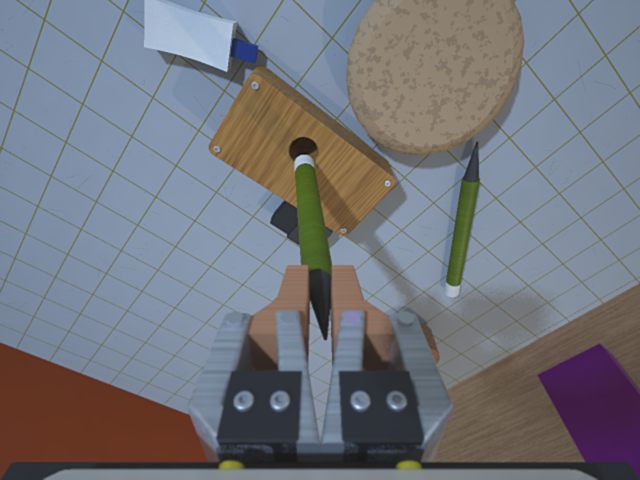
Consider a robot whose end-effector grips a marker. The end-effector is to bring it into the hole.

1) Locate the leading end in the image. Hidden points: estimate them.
(304, 163)
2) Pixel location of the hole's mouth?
(303, 151)
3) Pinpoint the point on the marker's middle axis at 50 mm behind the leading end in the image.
(308, 200)
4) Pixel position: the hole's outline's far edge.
(302, 165)
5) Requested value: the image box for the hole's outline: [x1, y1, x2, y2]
[289, 137, 318, 165]
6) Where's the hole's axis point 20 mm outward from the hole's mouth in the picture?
(302, 164)
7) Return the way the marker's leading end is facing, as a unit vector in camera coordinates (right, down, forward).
[-0.08, -0.58, 0.81]
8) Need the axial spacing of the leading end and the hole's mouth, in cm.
0.22 cm
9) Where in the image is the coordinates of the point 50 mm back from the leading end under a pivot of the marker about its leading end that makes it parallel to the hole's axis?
(300, 202)
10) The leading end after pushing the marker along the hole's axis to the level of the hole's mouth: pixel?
(304, 162)
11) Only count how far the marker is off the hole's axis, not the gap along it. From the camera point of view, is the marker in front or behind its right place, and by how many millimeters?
Behind, 6.9 mm
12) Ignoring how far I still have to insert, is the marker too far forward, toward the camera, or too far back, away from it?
It's too far back.
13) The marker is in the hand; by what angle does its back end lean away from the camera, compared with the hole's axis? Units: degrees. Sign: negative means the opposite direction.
-1.2
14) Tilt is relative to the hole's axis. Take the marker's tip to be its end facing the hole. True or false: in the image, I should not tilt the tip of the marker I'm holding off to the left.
True
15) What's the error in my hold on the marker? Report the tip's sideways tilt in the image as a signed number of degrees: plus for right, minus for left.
-4.7°
